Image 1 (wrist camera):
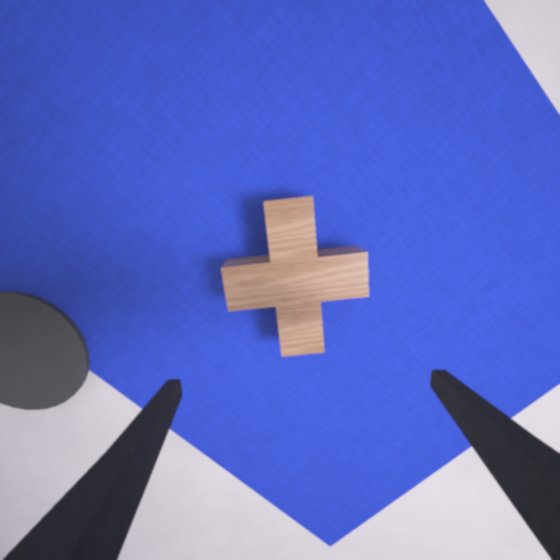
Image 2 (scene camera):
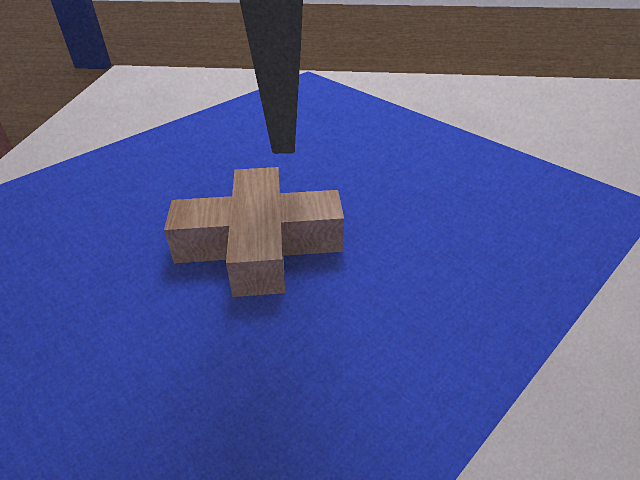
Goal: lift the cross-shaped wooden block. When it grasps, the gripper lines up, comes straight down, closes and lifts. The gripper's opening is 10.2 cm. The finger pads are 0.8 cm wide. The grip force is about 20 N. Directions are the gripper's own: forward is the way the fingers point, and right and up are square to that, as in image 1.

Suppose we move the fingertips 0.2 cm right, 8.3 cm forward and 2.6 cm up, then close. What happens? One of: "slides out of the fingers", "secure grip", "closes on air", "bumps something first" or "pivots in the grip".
secure grip
